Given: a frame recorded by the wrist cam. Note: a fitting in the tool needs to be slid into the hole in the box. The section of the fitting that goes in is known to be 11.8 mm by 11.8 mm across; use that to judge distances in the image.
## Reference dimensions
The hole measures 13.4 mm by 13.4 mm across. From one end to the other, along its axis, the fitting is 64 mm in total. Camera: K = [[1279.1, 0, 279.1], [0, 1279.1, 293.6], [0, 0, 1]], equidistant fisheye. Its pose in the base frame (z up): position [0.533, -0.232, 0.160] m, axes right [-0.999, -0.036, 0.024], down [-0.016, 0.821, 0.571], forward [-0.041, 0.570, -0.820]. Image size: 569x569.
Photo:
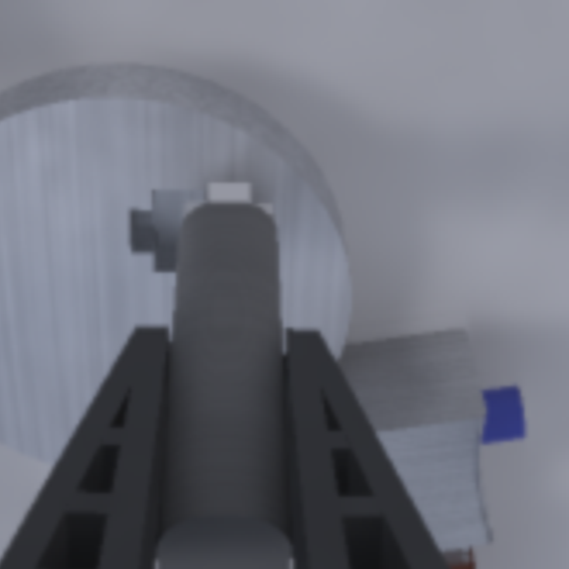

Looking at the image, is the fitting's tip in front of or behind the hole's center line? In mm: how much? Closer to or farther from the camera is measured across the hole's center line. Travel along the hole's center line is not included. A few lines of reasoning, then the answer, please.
Leading end at x=228, y=218, hole at x=178, y=231
Gap along the axis ≈ 1.0 mm
Pushed straight in, it lands at x=228, y=214
Its miss has a component of 19.6 px toward the viewer
Scale that way ≈ 6.21 px/mm
Offset = 19.6 / 6.21 = 3.2 mm
Answer: In front, 3.2 mm
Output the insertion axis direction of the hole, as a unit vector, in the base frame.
[0.00, 0.00, -1.00]
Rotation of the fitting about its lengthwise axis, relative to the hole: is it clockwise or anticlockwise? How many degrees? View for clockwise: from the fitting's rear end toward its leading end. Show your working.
Across its leading end, its midline runs from x=187, y=217 to x=269, y=219
Matched to the hole, that would run from x=187, y=217 to x=269, y=219
So it's rolled about 0°
Answer: 0 deg
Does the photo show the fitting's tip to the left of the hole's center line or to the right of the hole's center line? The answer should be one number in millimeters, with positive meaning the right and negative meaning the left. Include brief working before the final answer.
Leading end at x=228, y=218, hole at x=178, y=231
Gap along the axis ≈ 1.0 mm
Pushed straight in, it lands at x=228, y=214
Its miss has a component of 49.9 px to the right
Scale that way ≈ 7.3 px/mm
Offset = 49.9 / 7.3 = 6.8 mm
Answer: 6.8
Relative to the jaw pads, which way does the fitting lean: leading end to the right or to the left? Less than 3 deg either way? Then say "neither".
neither
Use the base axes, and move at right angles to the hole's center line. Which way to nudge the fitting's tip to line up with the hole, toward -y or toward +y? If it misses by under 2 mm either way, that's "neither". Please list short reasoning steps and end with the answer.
Move to the right ≈ -6.8 mm, along [-1.00, 0.04, 0.00]
Move away from the viewer ≈ 3.2 mm, along [0.04, 1.00, 0.00]
y: -6.8 × 0.04 + 3.2 × 1.0 = 2.9 mm
Answer: +y
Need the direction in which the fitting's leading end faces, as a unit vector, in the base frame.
[0.00, 0.00, -1.00]
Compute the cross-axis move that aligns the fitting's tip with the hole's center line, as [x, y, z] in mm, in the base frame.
[7.0, 2.9, 0.0]
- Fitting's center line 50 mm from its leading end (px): x=225, y=469
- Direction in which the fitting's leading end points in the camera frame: [-0.02, -0.57, 0.82]
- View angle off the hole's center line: 32 deg
